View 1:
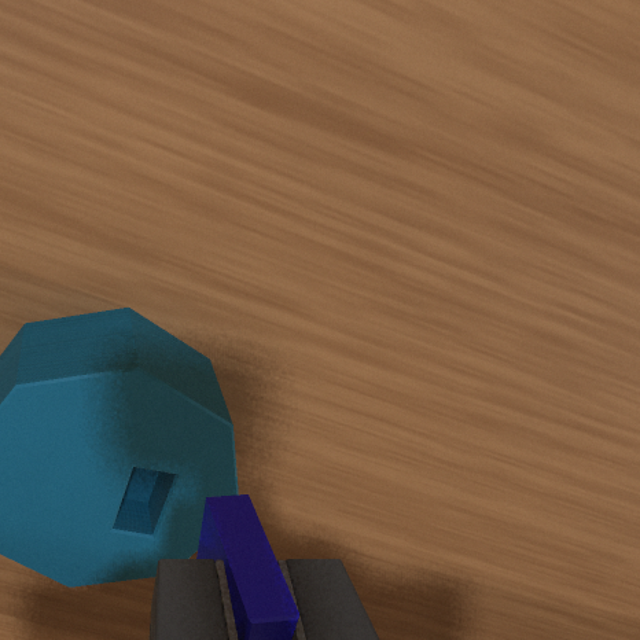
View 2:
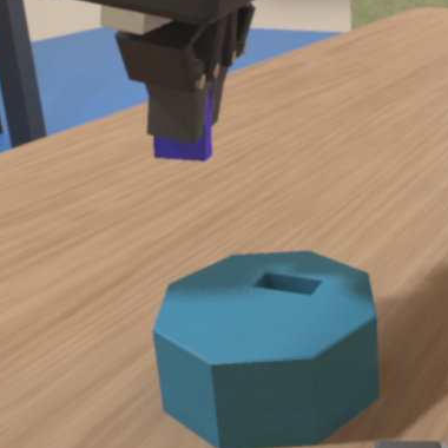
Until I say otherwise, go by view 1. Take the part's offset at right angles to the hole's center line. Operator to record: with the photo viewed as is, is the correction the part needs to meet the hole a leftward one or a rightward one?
Leftward
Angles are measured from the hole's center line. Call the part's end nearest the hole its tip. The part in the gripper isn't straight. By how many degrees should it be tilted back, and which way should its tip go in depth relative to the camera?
4.7°, tip away from the camera
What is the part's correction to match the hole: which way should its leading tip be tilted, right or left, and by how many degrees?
Right, 4.6 degrees
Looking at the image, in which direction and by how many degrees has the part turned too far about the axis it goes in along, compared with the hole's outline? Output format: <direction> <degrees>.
counterclockwise 12.5
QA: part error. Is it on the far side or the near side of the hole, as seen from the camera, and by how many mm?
Near side, 32.8 mm
